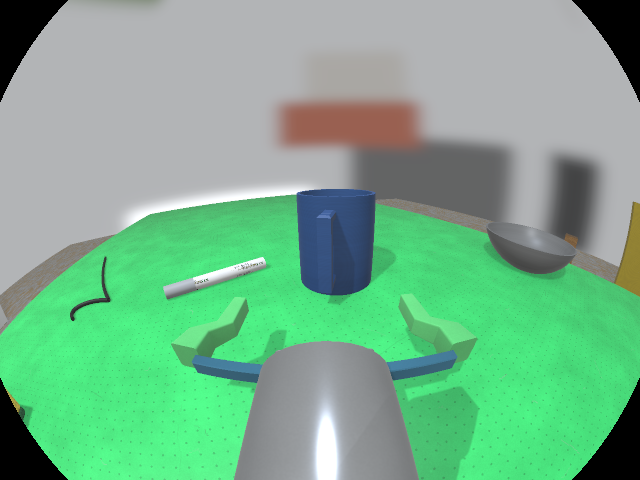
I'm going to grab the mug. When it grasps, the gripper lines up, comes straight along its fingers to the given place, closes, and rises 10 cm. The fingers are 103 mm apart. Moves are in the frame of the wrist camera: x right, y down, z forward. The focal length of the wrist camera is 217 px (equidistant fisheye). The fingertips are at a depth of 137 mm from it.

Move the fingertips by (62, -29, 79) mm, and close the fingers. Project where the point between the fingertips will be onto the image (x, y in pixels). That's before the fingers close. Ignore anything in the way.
(383, 253)

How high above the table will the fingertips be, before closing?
46 mm

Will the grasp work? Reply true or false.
false

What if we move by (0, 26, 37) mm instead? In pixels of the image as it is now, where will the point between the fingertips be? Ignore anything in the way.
(322, 321)

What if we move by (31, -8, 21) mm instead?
(364, 286)
